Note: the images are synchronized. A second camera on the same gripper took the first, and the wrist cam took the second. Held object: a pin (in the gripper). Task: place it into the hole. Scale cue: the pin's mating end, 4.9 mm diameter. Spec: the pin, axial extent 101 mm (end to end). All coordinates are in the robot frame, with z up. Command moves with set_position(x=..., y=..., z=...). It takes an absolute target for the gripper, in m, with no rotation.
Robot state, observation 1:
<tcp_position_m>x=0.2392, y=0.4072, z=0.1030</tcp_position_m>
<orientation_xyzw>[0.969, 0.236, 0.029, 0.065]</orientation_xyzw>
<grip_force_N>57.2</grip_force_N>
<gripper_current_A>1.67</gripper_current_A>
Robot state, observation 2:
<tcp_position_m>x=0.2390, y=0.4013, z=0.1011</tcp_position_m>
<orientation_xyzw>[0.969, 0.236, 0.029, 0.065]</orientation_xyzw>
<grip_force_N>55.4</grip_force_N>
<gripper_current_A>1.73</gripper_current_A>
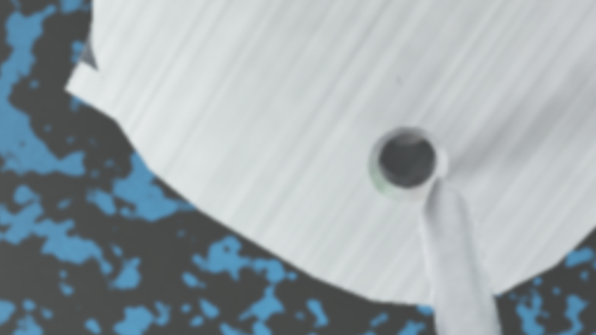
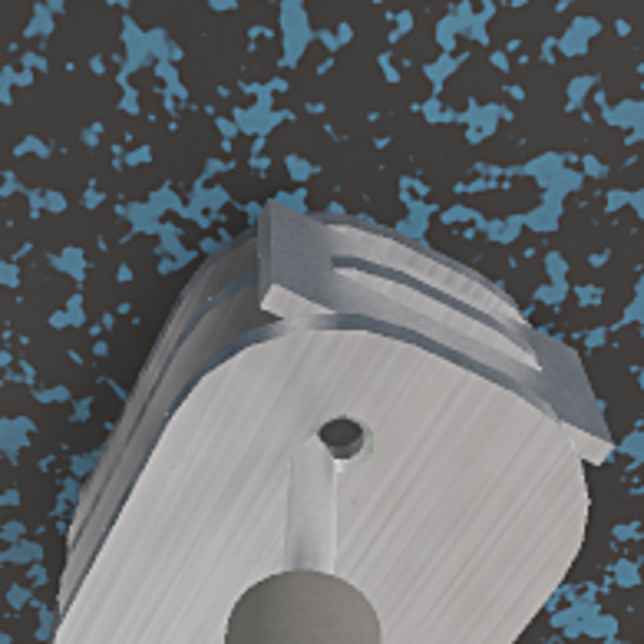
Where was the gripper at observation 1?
x=0.2392, y=0.4072, z=0.1030
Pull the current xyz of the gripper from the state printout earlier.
x=0.2390, y=0.4013, z=0.1011
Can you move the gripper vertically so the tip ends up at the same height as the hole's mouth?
set_position(x=0.2390, y=0.4013, z=0.1009)
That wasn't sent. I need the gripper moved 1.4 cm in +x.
set_position(x=0.2530, y=0.4013, z=0.1011)
